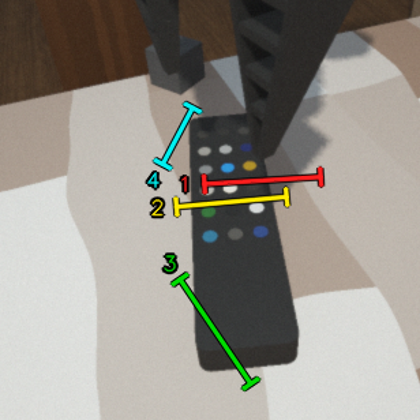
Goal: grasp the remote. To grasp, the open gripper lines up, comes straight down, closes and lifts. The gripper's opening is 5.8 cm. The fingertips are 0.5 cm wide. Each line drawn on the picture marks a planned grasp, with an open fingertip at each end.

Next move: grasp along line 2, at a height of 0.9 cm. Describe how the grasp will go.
It's held firmly, and lifts cleanly.
